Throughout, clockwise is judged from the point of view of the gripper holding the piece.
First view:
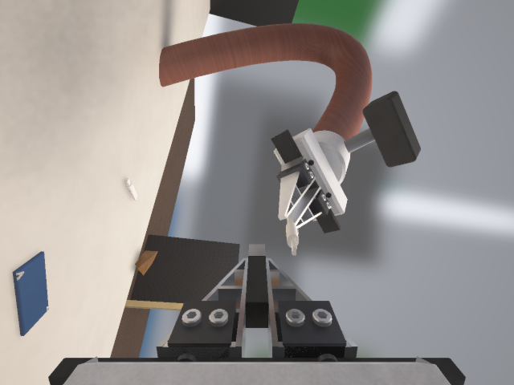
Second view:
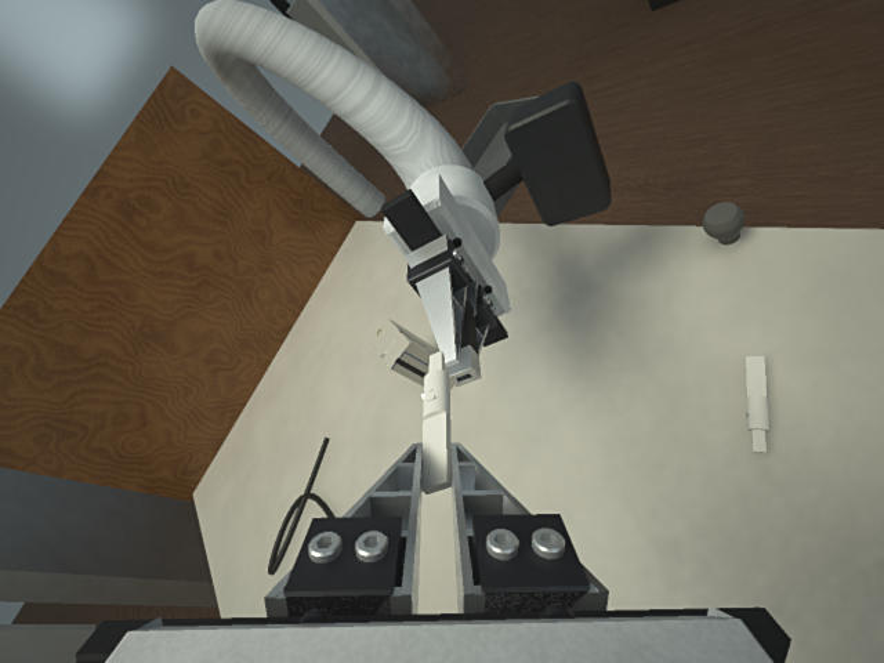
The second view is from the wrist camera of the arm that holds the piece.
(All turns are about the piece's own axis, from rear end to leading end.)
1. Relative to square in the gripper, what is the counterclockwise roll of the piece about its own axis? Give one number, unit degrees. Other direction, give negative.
31
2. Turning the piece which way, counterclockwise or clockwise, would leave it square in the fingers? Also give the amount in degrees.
Clockwise, 31°
